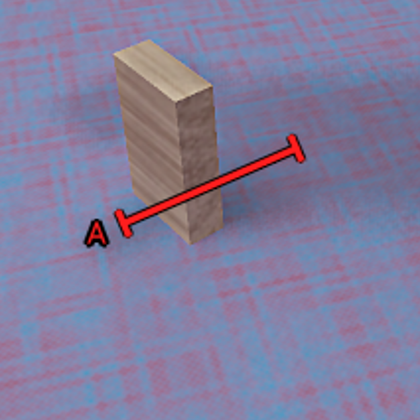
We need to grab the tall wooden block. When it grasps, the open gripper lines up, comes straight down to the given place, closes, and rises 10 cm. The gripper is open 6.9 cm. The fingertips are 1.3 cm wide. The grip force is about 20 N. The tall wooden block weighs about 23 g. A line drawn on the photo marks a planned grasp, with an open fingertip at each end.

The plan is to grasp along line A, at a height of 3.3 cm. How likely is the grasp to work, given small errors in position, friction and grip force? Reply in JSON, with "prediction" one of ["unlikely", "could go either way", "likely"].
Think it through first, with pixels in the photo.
Open fingertips: (123, 223) and (296, 148)
Way in: clear.
Between the pads: nothing. They close 0.4 cm to the side of it.
Answer: {"prediction": "unlikely"}
